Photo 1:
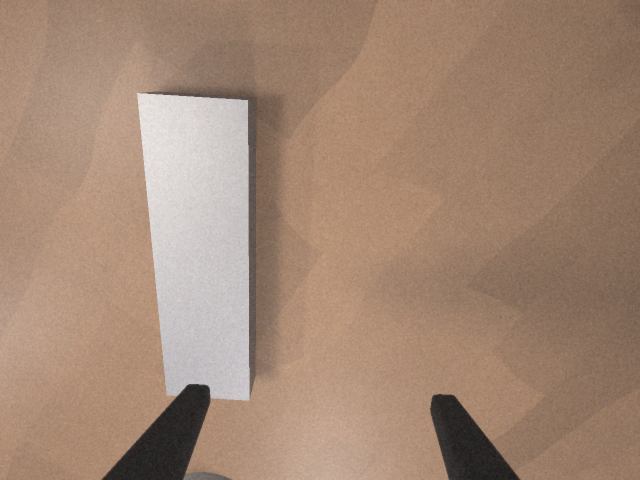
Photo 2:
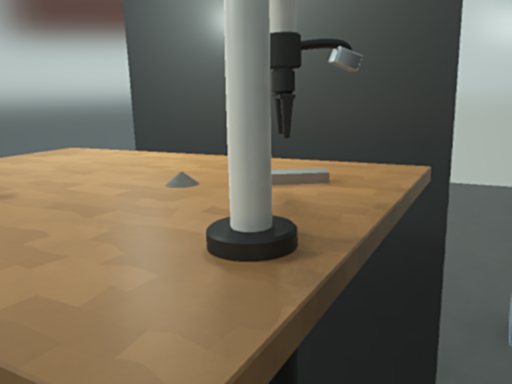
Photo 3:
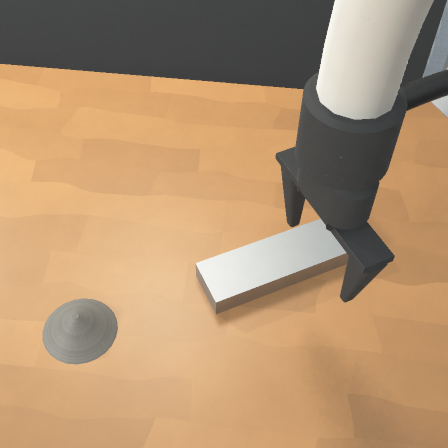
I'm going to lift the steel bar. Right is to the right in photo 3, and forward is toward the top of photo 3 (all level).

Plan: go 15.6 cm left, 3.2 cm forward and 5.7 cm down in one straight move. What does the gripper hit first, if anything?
Nothing
